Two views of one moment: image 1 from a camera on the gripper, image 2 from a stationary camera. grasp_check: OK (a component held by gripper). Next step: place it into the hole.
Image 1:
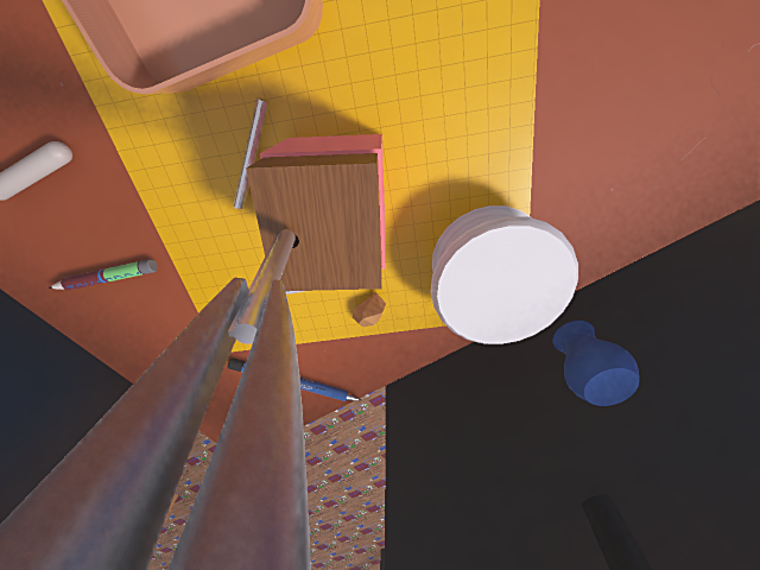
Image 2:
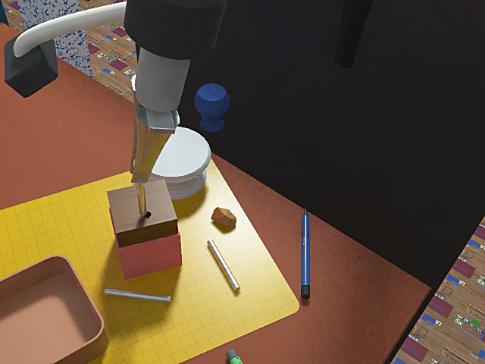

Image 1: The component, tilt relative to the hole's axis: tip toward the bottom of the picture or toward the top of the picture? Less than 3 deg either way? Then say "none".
none
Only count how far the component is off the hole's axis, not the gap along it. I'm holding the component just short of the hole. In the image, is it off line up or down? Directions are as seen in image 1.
up
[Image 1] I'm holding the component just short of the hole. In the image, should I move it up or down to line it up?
down
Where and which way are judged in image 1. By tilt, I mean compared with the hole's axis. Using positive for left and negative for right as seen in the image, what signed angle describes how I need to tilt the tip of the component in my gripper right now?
-4°
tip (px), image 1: (287, 236)
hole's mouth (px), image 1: (290, 240)
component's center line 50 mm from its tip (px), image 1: (264, 290)
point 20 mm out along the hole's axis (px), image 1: (280, 257)
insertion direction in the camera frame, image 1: [0.01, -0.49, 0.87]
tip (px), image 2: (143, 212)
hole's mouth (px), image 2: (147, 214)
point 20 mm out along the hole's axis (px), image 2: (145, 203)
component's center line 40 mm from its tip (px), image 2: (140, 186)
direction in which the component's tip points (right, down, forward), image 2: [-0.05, 0.71, 0.70]
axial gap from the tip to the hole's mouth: 5 mm
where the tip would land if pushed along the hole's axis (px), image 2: (143, 215)
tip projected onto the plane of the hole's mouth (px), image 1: (289, 233)
